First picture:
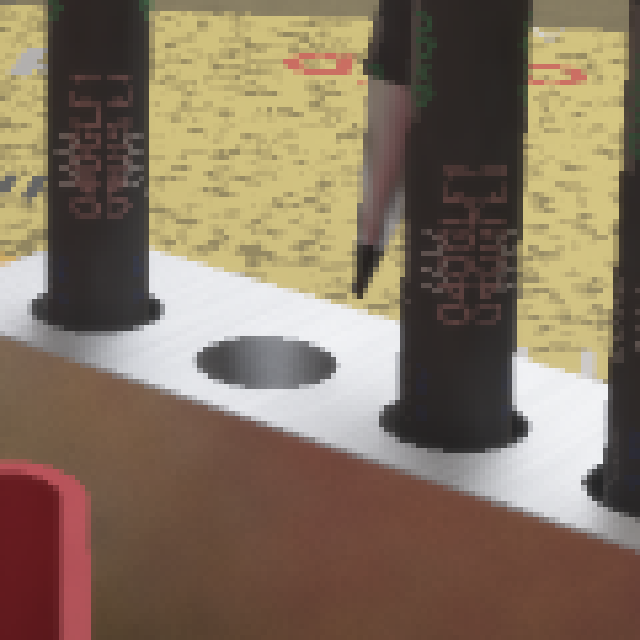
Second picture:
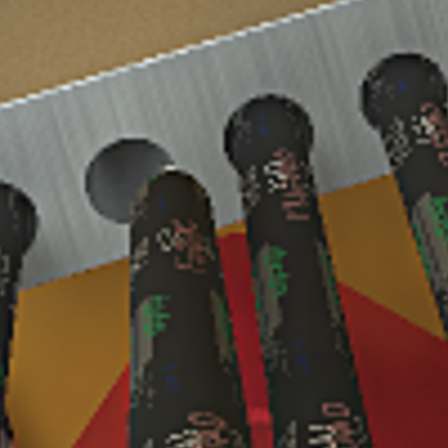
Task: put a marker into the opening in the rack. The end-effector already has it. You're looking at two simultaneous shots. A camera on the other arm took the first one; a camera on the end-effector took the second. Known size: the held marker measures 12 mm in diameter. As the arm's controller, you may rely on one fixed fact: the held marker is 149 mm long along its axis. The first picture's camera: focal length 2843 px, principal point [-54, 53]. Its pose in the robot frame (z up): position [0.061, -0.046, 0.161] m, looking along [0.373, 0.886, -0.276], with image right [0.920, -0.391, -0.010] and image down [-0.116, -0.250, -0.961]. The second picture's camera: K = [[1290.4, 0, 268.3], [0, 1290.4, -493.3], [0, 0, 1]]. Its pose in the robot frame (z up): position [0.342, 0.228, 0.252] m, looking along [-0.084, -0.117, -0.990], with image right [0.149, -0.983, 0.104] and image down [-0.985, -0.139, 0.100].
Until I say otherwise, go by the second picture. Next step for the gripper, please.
Tilt the marker's back end 17.0° away from the viewer, pivoting on its leading end. Move the marker 6.1 mm to the left and 7.6 mm away from the viewer. Then slide it straight in.
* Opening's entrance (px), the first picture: [266, 362]
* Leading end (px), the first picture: [357, 296]
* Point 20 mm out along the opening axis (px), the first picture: [269, 190]
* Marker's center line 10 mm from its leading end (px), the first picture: [381, 208]
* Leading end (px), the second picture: [167, 165]
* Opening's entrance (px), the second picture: [131, 181]
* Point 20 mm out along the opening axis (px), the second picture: [130, 260]
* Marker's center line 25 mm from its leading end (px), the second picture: [171, 217]
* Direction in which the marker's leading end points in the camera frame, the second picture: [-0.10, 0.20, 0.98]
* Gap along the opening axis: 8.1 mm
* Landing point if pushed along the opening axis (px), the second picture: [166, 136]
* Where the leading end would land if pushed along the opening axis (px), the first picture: [355, 365]
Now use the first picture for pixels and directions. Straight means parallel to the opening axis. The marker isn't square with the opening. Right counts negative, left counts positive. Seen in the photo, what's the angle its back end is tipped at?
-13.2°
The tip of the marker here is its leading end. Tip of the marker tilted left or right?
Left
